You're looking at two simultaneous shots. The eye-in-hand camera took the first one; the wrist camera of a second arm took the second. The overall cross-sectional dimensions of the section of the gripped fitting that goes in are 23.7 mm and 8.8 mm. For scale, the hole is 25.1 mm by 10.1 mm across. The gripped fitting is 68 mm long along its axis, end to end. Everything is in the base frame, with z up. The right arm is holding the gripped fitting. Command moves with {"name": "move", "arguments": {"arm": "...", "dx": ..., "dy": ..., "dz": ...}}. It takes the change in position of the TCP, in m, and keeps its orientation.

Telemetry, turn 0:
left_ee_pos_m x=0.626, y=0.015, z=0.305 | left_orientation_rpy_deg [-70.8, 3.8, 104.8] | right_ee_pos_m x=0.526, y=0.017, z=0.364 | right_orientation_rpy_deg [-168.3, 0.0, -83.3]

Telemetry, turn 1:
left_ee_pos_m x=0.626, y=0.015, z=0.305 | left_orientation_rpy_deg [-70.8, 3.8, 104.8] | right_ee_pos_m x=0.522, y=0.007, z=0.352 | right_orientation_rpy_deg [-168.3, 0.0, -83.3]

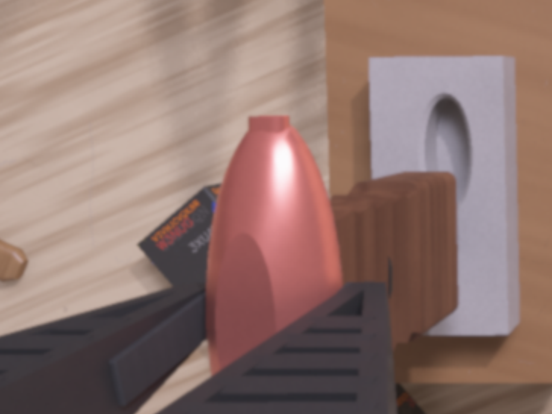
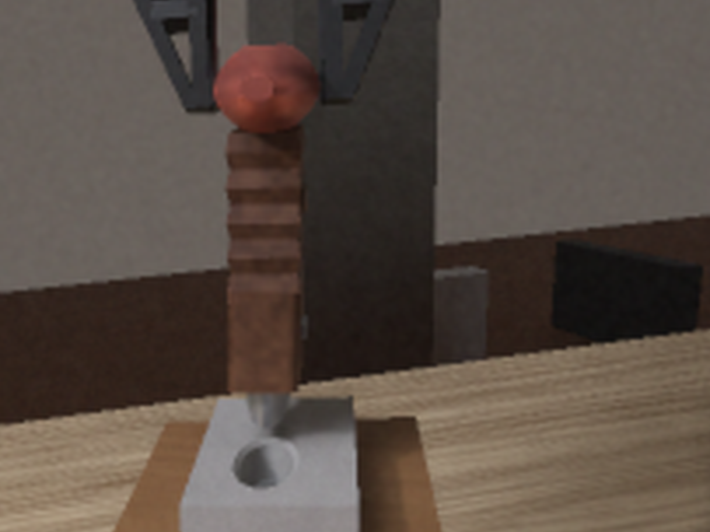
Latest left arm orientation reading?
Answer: [-70.8, 3.8, 104.8]
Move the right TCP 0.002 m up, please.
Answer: {"name": "move", "arguments": {"arm": "right", "dx": 0.000, "dy": 0.000, "dz": 0.002}}
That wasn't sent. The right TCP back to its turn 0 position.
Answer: {"name": "move", "arguments": {"arm": "right", "dx": 0.004, "dy": 0.010, "dz": 0.012}}
